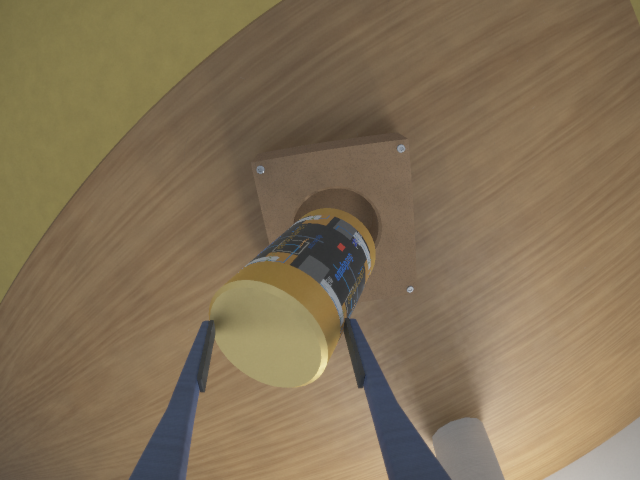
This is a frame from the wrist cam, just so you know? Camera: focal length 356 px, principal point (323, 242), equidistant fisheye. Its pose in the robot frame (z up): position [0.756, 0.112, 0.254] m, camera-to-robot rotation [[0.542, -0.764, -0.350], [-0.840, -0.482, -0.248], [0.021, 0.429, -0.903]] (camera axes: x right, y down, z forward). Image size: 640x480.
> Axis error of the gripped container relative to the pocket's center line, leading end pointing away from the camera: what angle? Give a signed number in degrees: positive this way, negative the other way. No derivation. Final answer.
4
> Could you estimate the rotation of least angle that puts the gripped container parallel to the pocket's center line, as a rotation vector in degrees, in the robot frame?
[18, 10, 0]
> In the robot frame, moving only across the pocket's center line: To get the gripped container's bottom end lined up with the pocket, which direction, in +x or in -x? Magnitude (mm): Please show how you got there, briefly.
Move right ≈ 3.5 mm, along [0.64, -0.77, 0.00]
Move away from the camera ≈ 1.2 mm, along [-0.77, -0.64, 0.00]
x: 3.5 × 0.64 + 1.2 × -0.77 = 1.3 mm
So: 1.3 mm +x
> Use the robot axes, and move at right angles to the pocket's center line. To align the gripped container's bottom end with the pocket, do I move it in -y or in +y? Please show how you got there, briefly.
Move right ≈ 3.5 mm, along [0.64, -0.77, 0.00]
Move away from the camera ≈ 1.2 mm, along [-0.77, -0.64, 0.00]
y: 3.5 × -0.77 + 1.2 × -0.64 = -3.5 mm
So: -y
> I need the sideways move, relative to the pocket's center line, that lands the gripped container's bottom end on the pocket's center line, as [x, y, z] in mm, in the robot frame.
[1.3, -3.5, 0.0]
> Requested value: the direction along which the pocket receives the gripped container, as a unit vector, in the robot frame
[0.00, 0.00, -1.00]
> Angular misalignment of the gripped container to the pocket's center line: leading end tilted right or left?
right
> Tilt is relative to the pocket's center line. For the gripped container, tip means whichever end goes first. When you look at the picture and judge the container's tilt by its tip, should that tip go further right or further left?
The tip should go further left.
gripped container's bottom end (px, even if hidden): (332, 249)
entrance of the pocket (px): (336, 230)
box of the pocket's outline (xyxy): [292, 189, 379, 268]
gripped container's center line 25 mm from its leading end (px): (318, 267)
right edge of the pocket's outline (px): (379, 226)
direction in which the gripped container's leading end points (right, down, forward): [0.32, -0.38, 0.87]
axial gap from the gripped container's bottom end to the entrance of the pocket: 30.1 mm
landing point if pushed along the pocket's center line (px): (330, 229)
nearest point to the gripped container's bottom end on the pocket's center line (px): (338, 250)
